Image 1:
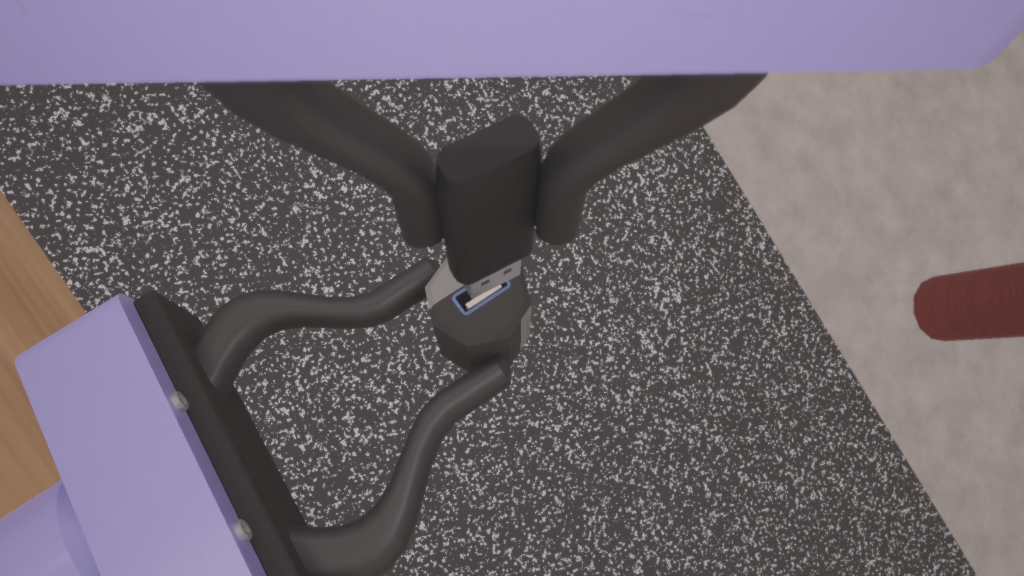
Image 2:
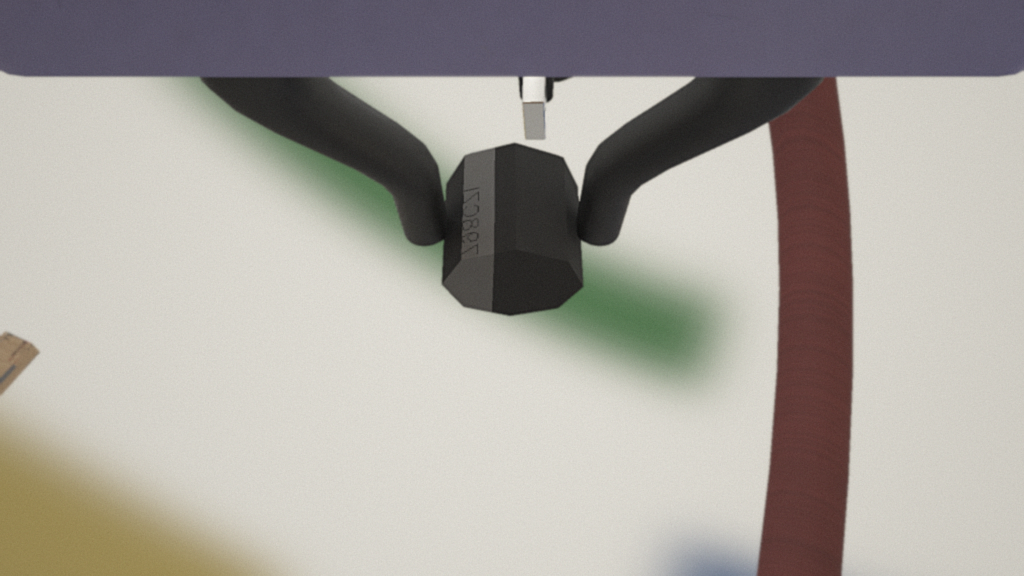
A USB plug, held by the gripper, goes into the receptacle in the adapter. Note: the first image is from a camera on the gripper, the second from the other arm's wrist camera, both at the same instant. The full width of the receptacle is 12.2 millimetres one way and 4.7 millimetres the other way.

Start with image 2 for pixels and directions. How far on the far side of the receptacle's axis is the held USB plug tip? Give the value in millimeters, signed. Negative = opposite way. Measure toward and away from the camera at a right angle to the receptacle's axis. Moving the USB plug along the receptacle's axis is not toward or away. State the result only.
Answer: +0.5

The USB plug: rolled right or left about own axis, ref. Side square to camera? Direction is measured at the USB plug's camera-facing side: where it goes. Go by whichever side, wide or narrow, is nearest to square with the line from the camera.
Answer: Left

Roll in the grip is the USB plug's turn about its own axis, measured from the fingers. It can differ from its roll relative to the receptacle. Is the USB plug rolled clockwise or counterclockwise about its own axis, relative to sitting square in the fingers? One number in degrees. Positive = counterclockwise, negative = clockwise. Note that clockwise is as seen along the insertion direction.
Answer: +28

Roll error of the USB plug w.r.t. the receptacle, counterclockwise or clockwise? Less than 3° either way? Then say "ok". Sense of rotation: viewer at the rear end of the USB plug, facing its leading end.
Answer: Clockwise

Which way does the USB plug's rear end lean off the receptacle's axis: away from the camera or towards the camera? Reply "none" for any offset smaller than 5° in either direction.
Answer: none
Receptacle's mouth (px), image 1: x=481, y=291
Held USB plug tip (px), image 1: x=491, y=278
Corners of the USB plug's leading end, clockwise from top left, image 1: x=461, y=282, x=510, y=257, x=520, y=274, x=471, y=299
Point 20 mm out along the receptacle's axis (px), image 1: x=477, y=254
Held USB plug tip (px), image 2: x=534, y=122
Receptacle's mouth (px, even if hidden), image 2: x=512, y=182
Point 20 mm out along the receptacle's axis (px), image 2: x=512, y=104
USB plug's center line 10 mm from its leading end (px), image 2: x=535, y=85
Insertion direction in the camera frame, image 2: [0.00, 0.89, -0.46]
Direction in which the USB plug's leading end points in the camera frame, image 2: [-0.03, 0.89, -0.46]
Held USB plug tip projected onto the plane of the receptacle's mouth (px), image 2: x=535, y=183
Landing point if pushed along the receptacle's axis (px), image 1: x=493, y=305

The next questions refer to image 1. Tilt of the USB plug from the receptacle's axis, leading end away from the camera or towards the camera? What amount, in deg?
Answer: 2° away
